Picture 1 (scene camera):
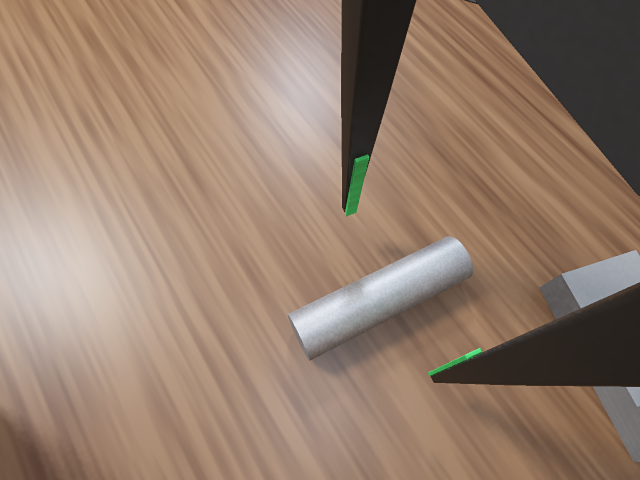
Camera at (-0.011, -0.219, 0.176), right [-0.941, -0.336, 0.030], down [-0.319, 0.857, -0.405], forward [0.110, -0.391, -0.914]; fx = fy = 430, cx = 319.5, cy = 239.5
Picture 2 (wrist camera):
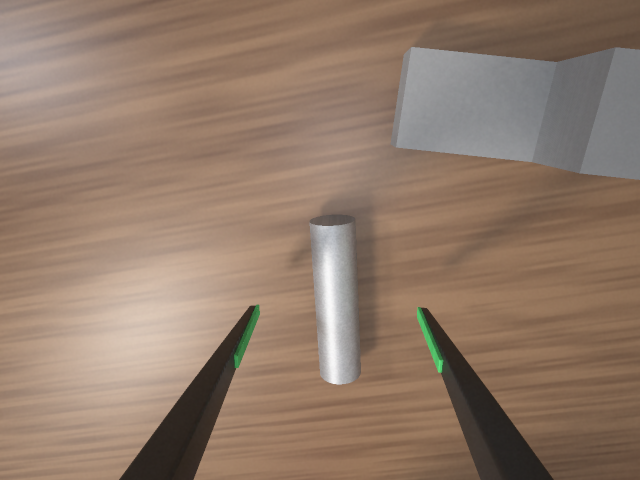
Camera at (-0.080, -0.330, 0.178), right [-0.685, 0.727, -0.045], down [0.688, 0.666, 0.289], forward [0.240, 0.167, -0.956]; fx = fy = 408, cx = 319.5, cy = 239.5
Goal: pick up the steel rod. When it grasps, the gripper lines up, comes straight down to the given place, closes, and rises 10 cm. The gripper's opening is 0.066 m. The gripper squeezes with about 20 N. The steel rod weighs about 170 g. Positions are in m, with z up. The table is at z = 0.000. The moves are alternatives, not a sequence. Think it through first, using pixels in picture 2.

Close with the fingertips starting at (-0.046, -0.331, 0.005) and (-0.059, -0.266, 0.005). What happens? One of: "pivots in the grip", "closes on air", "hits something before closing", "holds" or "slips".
Open fingertips: (281, 175) and (408, 256)
Their height above the table: 0.005 m
Way in: clear.
The fingers overlap it by 0.013 m from their tips.
They meet a corner or a slope.
That's too steep for friction to hold.
Answer: slips

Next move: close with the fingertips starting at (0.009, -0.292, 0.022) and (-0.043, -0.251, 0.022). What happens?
Open fingertips: (259, 335) and (413, 319)
Their height above the table: 0.022 m
Way in: clear.
Between the pads: nothing. They close 0.002 m short of it.
Answer: The fingers miss it, and close on air.

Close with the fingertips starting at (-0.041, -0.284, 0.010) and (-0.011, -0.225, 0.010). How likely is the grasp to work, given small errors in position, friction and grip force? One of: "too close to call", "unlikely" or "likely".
Open fingertips: (352, 260) and (395, 384)
Their height above the table: 0.010 m
Way in: a finger hits the steel rod at (347, 261).
Answer: unlikely

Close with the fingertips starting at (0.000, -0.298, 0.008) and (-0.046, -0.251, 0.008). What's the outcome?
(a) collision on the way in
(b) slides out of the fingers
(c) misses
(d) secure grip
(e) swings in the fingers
Open fingertips: (267, 298) and (412, 299)
Their height above the table: 0.008 m
Way in: clear.
The fingers overlap it by 0.012 m from their tips.
Width at the pads: 0.019 m
Once gripped, the pads press on it head-on.
Weight: about 170 g
Center of mass: (336, 300), 0.001 m horizontally from the middle of where it's gripped
The pads can hold that.
Answer: d

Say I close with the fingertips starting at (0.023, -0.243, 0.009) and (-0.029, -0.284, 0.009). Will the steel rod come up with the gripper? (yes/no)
Open fingertips: (319, 401) and (333, 277)
Their height above the table: 0.009 m
Way in: a finger hits the steel rod at (335, 284).
Answer: no

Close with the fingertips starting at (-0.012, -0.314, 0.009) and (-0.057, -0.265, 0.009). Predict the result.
Open fingertips: (258, 259) and (408, 262)
Their height above the table: 0.009 m
Way in: clear.
The fingers overlap it by 0.011 m from their tips.
Width at the pads: 0.019 m
Once gripped, the pads press on it head-on.
Weight: about 170 g
Center of mass: (336, 300), 0.018 m horizontally from the middle of where it's gripped
The pads can hold that.
Answer: It's held firmly, and lifts cleanly.
